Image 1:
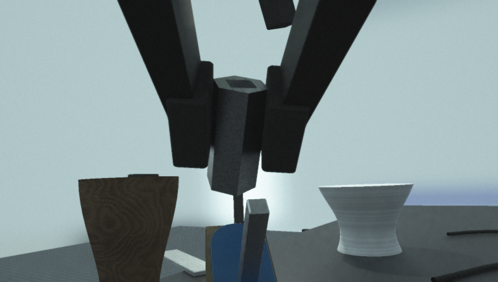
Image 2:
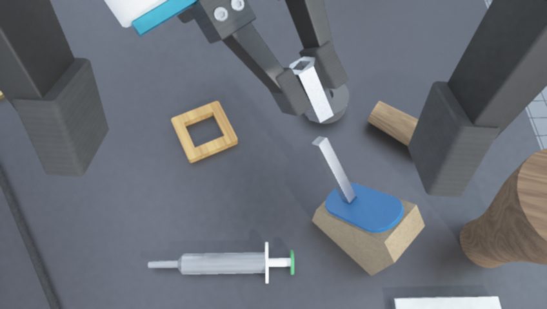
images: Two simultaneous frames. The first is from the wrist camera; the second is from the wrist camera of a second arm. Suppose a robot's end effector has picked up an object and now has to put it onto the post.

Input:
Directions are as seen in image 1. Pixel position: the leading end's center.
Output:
x=230, y=182

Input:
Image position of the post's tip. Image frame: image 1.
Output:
x=258, y=204

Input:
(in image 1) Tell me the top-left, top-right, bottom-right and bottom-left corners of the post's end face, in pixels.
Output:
x=248, y=199, x=264, y=198, x=268, y=210, x=250, y=211

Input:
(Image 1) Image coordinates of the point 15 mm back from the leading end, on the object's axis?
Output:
x=235, y=134

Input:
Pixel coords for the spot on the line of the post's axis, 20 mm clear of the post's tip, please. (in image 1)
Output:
x=265, y=152

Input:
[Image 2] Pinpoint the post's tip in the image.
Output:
x=318, y=140

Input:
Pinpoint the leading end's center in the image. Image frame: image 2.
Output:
x=322, y=113

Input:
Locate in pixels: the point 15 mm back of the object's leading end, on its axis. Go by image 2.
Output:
x=312, y=89

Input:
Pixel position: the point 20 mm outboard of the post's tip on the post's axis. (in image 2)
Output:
x=302, y=108

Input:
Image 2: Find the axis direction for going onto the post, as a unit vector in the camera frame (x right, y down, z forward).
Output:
[0.46, 0.75, 0.48]

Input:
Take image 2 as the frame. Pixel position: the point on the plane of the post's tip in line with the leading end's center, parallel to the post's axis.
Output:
x=330, y=129

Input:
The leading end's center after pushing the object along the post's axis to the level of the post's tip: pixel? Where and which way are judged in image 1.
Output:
x=228, y=207

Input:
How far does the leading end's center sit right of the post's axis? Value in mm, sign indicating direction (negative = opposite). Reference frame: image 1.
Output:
-9

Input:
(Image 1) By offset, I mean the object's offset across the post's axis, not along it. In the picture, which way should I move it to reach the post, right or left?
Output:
right

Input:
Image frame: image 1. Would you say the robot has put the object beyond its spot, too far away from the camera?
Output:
No

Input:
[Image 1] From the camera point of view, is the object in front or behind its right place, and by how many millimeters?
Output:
In front, 2 mm

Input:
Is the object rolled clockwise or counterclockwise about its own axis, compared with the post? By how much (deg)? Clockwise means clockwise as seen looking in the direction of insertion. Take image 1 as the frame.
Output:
5° counterclockwise

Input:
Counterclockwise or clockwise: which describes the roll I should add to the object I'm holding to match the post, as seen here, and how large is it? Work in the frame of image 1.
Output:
Clockwise, 5°.

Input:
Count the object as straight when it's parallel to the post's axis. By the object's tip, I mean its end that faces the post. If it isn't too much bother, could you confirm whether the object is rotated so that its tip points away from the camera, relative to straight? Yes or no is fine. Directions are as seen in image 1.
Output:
No
